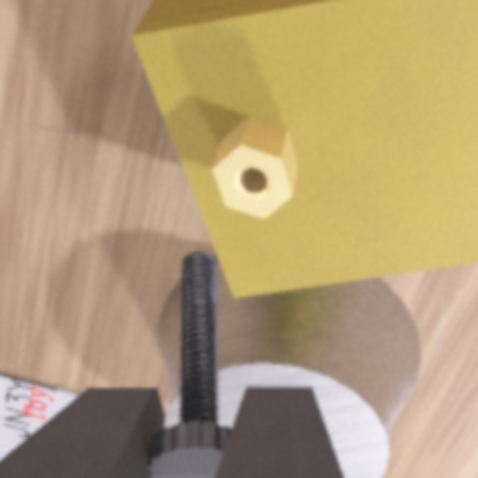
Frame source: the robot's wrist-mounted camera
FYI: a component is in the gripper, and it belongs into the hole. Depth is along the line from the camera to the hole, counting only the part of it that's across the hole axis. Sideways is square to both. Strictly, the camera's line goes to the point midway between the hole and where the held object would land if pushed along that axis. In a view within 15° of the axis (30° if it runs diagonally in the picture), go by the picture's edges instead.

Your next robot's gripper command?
Swing the component's rear end 12 degrees to the left and 13 degrees toward the viewer, pivoting on its tip. Shift the component 3.7 mm to the right and 8.8 mm away from the viewer. Then guide it straight in.
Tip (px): (199, 261)
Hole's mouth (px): (252, 183)
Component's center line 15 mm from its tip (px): (199, 372)
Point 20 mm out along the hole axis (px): (233, 258)
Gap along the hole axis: 35.5 mm
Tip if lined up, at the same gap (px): (215, 330)
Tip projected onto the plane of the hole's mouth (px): (242, 120)
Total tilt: 18 degrees
